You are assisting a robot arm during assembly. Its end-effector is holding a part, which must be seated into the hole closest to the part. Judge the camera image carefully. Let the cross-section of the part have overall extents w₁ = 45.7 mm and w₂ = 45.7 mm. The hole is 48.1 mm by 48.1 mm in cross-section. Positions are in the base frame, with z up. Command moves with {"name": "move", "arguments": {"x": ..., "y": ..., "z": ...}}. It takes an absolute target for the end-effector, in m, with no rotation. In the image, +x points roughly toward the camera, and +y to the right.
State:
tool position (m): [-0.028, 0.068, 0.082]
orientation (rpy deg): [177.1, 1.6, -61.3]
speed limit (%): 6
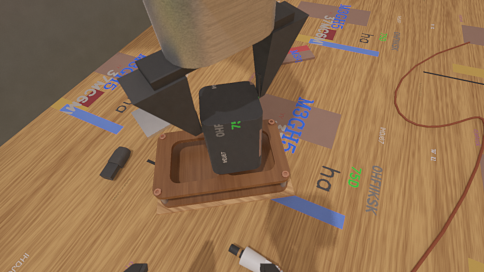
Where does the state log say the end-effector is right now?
[-0.028, 0.068, 0.082]
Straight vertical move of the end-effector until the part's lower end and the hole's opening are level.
{"name": "move", "arguments": {"x": -0.028, "y": 0.068, "z": 0.080}}
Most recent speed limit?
6%
